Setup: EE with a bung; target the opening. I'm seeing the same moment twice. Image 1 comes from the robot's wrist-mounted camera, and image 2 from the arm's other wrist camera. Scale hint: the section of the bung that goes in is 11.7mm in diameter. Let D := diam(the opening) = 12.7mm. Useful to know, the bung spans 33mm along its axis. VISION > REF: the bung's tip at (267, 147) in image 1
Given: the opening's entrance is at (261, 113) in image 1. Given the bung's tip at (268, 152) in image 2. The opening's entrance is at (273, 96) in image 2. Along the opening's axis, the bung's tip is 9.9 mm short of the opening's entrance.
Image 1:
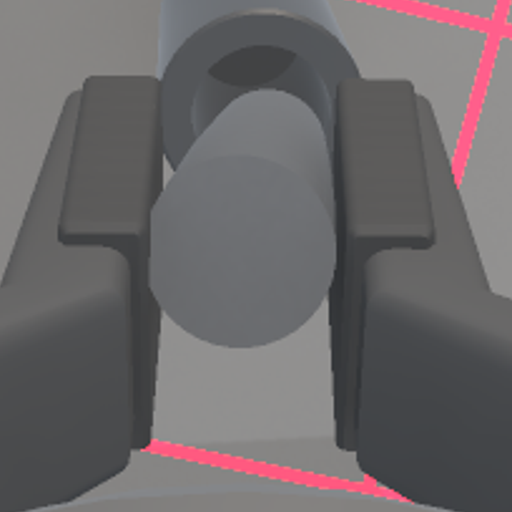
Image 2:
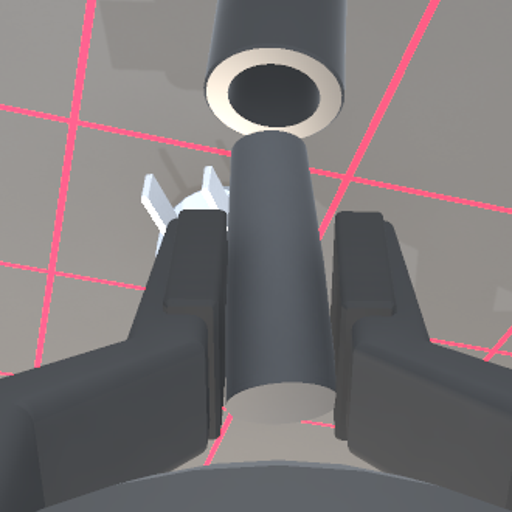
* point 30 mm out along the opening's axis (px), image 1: (283, 228)
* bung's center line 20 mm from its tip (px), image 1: (252, 203)
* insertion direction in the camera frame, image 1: [-0.07, -0.13, 0.99]
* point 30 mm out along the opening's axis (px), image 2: (257, 286)
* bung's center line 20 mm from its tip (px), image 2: (276, 293)
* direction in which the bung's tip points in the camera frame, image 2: [-0.07, -0.79, 0.61]
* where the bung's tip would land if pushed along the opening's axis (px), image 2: (273, 96)
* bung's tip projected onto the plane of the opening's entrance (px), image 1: (261, 114)

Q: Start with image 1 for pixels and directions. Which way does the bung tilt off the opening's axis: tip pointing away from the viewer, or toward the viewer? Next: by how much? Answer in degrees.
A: 7° away

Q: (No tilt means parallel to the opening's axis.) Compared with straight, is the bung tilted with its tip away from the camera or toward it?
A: It's tilted with its tip away from the camera.

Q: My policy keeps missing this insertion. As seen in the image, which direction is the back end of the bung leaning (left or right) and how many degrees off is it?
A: Left, 5 degrees
